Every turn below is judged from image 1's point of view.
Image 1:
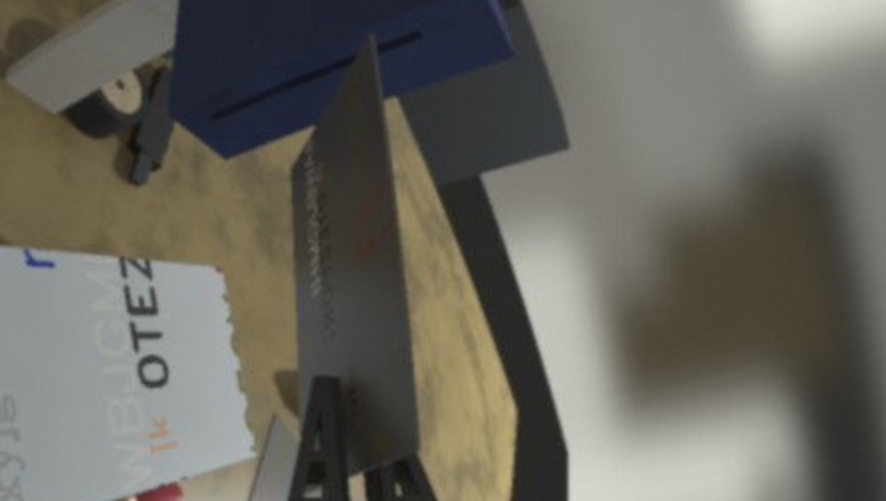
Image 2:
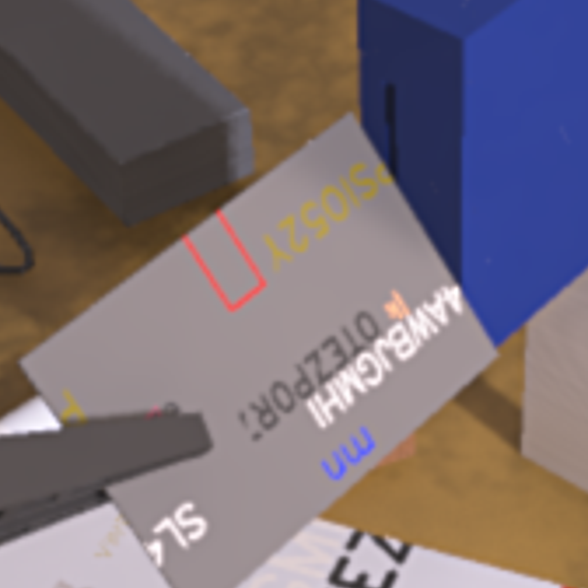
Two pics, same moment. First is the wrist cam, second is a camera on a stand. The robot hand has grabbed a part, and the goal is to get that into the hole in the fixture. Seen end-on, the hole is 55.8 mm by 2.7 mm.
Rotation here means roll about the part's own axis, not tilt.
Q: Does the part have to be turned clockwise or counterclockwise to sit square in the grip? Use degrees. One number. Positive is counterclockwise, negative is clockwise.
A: 15.4
